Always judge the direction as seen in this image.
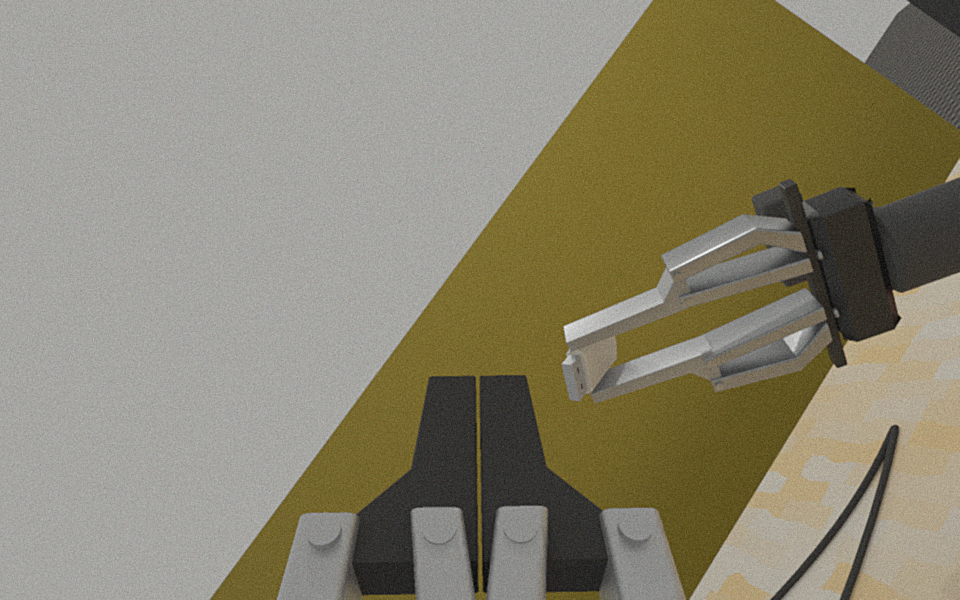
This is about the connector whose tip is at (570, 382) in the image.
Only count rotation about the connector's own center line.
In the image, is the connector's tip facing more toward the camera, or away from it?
toward

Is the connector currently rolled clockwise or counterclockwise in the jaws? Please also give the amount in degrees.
clockwise, 9°

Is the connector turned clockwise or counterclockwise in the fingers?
clockwise
